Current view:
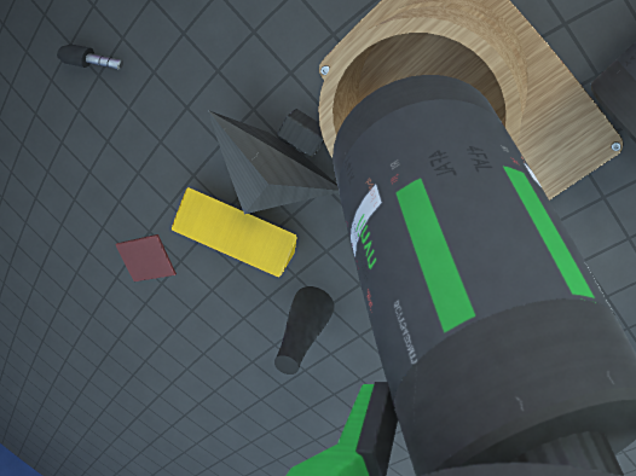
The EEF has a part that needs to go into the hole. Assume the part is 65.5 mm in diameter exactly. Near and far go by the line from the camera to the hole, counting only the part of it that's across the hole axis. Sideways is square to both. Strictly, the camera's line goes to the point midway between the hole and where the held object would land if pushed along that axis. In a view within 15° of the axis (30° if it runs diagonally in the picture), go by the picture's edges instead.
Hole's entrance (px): [417, 117]
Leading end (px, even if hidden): [415, 145]
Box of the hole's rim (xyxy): [333, 33, 505, 194]
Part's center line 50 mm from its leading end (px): [450, 231]
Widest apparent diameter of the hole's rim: 173 px
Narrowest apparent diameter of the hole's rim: 161 px
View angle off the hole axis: 21°
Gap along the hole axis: 0.0153 m
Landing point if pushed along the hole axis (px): [422, 132]
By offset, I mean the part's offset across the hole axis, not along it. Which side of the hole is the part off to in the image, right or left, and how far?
Right, 5.0 mm
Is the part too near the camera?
No
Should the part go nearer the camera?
Yes
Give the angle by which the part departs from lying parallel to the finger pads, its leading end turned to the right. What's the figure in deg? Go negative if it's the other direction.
-22
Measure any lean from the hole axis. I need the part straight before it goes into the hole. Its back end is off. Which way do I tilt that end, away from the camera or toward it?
Toward the camera.
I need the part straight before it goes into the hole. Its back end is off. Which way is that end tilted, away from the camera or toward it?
Away from the camera.
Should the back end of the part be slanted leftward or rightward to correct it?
It should be slanted leftward.
